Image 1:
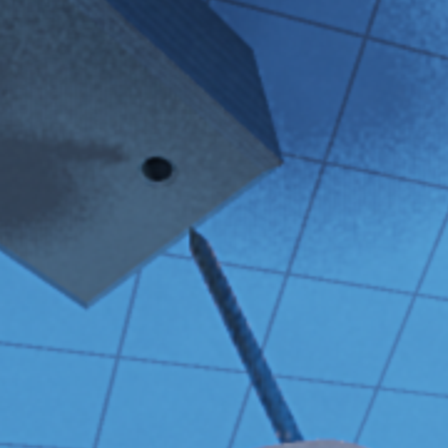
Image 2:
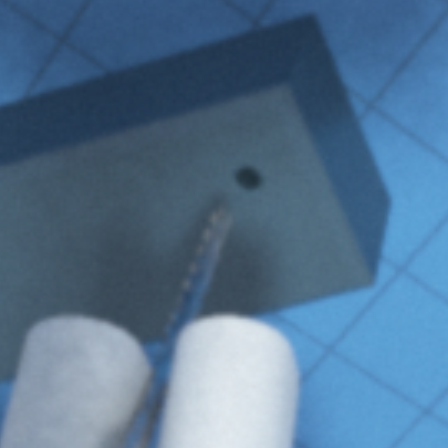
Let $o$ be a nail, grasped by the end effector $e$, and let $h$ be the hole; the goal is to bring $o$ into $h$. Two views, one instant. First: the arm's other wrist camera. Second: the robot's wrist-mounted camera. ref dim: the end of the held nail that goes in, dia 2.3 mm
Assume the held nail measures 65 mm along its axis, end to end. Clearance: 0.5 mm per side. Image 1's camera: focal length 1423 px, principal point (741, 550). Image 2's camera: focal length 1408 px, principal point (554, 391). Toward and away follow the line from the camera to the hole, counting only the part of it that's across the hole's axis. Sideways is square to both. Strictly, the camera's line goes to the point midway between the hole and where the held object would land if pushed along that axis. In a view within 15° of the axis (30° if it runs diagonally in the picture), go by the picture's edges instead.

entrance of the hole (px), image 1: (157, 172)
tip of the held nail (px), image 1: (190, 227)
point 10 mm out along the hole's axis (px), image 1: (167, 226)
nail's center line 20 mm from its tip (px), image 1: (247, 347)
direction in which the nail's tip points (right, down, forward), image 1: [-0.48, -0.72, 0.50]
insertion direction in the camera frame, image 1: [-0.35, -0.75, 0.57]
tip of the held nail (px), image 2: (225, 208)
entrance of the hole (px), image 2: (247, 181)
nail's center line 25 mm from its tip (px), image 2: (194, 290)
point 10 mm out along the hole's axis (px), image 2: (233, 218)
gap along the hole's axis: 11.9 mm
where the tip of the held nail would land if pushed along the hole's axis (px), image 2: (243, 163)
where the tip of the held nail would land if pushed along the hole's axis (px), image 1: (177, 162)
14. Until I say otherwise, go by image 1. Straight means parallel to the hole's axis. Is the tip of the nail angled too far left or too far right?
Too far left
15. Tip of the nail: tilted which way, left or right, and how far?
9° to the left
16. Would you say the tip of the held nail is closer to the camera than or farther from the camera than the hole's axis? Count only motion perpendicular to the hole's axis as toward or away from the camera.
closer
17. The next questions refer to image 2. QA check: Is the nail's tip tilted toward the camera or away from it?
The tip is tilted 9° away from the camera.
